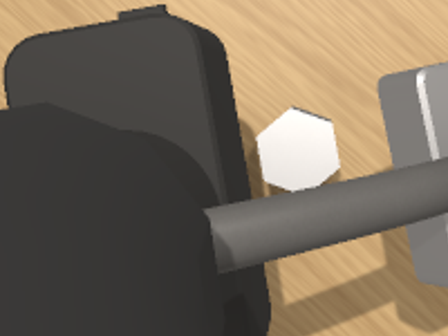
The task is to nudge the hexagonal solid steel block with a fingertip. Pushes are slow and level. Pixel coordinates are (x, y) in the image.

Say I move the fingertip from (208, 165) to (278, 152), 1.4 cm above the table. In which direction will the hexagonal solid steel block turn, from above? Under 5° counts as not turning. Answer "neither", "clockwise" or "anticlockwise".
neither
